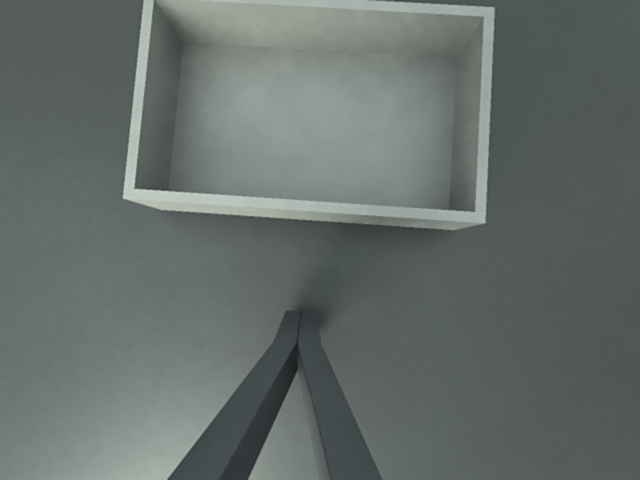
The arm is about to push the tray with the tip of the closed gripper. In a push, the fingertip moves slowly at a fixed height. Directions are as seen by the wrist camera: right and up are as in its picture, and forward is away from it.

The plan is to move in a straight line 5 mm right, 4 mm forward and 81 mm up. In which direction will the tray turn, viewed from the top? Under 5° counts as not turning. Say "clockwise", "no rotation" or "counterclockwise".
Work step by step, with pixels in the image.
The push goes from [301, 324] to [312, 149].
In the image, it goes mostly up.
The center of mass is at [312, 123].
The push's line passes through the center of mass.
Pushing up, through the center of mass, slides it with almost no turn.
Answer: no rotation
